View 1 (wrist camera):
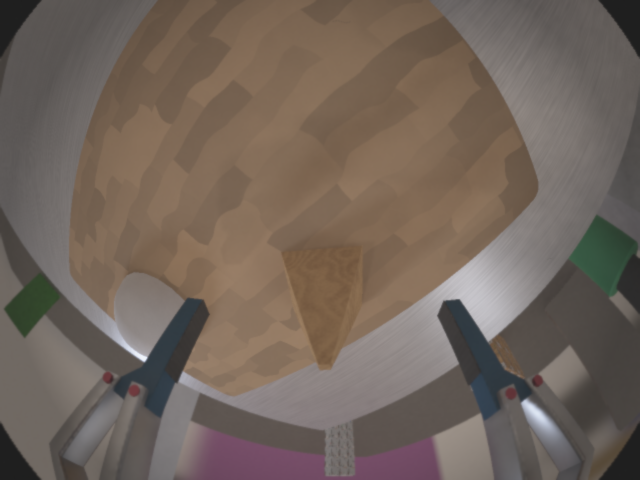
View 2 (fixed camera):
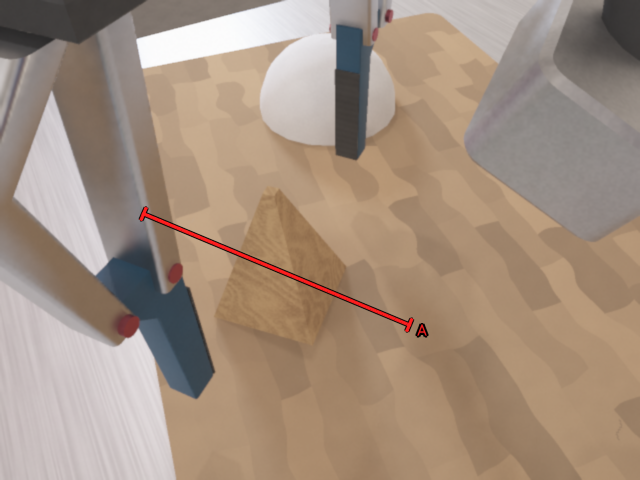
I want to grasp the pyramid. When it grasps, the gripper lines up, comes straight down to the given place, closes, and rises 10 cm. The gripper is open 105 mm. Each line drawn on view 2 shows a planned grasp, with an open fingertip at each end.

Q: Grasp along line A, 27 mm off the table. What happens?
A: It's held firmly, and lifts cleanly.
